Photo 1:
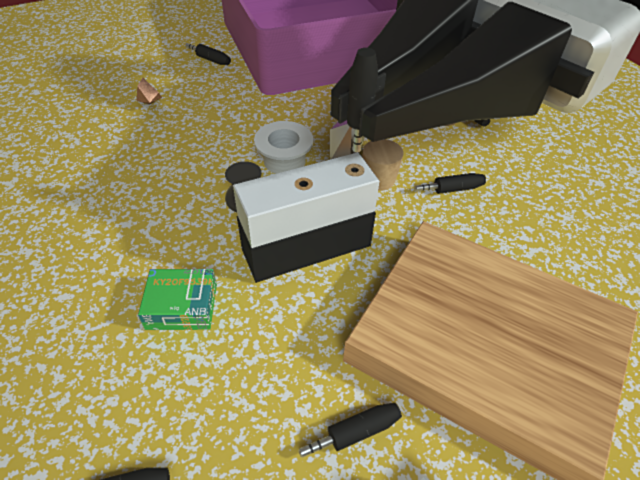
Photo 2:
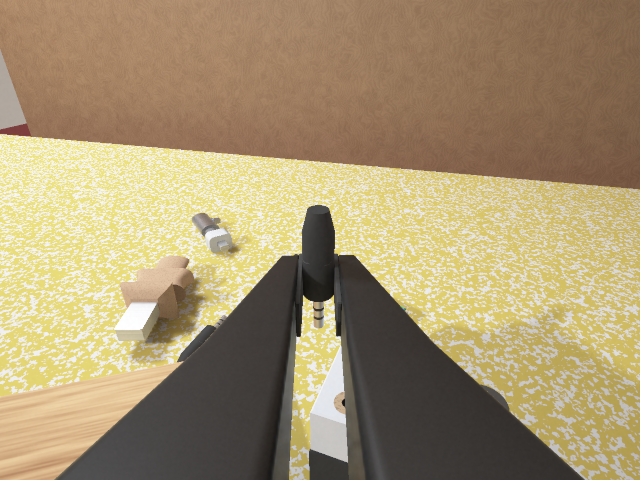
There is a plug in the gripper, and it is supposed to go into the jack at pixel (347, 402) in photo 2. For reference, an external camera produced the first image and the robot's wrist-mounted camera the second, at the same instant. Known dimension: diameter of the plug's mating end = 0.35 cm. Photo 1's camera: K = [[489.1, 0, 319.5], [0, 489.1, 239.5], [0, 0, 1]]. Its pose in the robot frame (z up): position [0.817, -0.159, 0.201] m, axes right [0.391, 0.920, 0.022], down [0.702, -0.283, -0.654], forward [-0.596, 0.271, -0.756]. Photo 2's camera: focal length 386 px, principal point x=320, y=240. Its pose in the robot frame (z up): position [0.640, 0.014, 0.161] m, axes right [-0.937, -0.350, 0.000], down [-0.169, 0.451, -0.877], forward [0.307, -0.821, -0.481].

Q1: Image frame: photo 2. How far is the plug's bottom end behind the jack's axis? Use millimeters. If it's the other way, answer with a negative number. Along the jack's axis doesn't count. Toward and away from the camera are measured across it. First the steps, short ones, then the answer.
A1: Photo 2: tip at x=318, y=326, jack at x=347, y=402
Photo 1: tip at x=356, y=150, jack at x=354, y=170
Let g be the gap along the axis, d the offset away from photo 2's camera, and s the offset to the right in photo 2
s ≈ -10.4 mm
In photo 2 it looks 23.1 mm out along the axis: 0.62 g + 0.78 d + 0.05 s = 23.1
In photo 1 it looks 8.1 mm out along the axis: 0.76 g - 0.48 d + 0.44 s = 8.1
Solving: g = 23.8 mm, d = 11.3 mm
So: 11.3
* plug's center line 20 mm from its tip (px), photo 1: x=360, y=109
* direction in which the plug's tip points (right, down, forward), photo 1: [-0.02, 0.65, 0.76]
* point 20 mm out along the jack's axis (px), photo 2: x=349, y=360
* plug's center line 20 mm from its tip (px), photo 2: x=318, y=277
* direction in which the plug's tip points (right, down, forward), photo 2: [0.00, 0.88, 0.48]
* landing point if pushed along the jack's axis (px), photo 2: x=318, y=375
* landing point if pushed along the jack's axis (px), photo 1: x=352, y=192
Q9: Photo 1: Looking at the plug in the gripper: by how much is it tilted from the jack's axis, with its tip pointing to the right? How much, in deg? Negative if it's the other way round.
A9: 0
